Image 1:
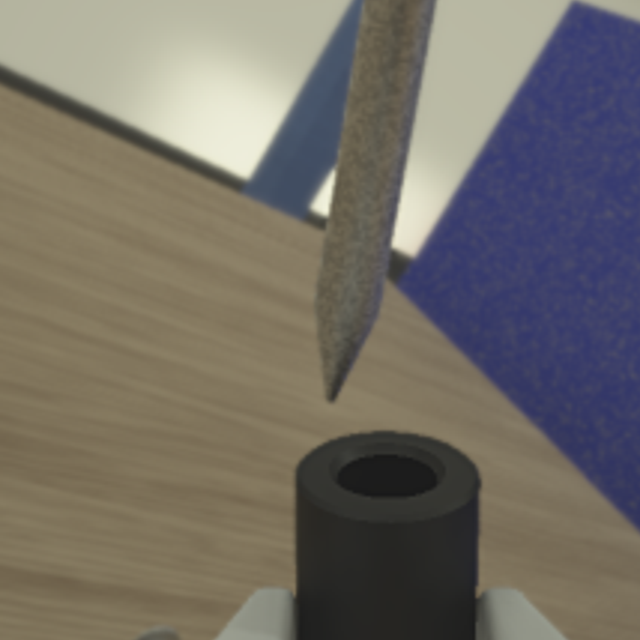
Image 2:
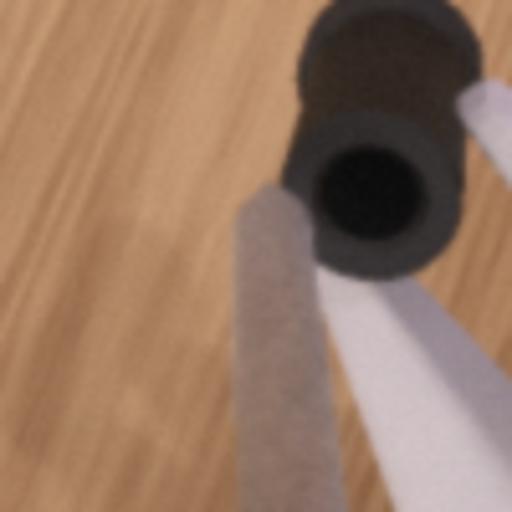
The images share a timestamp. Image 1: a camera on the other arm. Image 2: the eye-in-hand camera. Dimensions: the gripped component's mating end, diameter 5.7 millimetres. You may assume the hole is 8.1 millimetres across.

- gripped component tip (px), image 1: (330, 400)
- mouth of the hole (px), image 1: (387, 469)
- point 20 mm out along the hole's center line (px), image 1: (389, 227)
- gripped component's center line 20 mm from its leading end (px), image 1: (369, 178)
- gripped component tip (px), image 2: (269, 185)
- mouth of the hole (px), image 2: (370, 199)
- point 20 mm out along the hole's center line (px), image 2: (349, 324)
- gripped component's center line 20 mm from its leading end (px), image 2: (276, 292)
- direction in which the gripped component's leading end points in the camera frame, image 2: [-0.05, -0.18, 0.98]
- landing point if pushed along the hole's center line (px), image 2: (274, 169)
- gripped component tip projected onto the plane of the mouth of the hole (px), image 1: (330, 434)
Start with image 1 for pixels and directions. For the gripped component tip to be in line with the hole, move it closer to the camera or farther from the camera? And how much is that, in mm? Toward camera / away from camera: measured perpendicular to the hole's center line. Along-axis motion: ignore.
6 mm closer
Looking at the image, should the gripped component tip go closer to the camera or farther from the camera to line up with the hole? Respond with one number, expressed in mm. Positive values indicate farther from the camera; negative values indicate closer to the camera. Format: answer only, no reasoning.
-6
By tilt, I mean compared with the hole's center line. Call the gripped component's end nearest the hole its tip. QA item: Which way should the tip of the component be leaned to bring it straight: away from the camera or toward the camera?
The tip should be leaned 2° toward the camera.
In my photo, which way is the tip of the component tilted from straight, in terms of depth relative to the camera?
Away from the camera
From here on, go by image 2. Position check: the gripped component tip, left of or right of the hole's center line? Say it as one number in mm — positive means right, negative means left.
-8
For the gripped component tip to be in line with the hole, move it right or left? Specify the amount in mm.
8 mm right
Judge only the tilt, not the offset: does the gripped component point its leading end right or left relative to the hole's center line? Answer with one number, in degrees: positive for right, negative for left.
-8
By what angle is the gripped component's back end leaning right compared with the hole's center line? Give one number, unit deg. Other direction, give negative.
8
